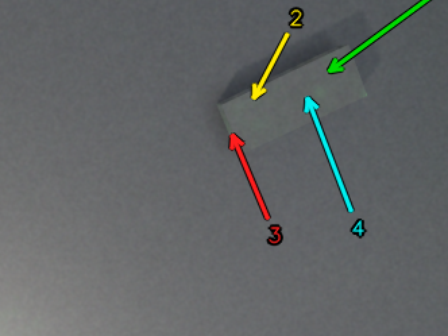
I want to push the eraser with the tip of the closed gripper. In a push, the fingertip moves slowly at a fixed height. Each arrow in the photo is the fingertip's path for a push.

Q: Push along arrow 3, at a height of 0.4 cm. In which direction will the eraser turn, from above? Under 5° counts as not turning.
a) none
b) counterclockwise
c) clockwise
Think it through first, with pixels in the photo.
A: The push goes from [267, 217] to [232, 136].
In the photo, it goes mostly up.
The center of mass is at [290, 99].
The push's line passes left of the center of mass.
Pushing up, left of the center of mass, turns it clockwise.
Answer: c
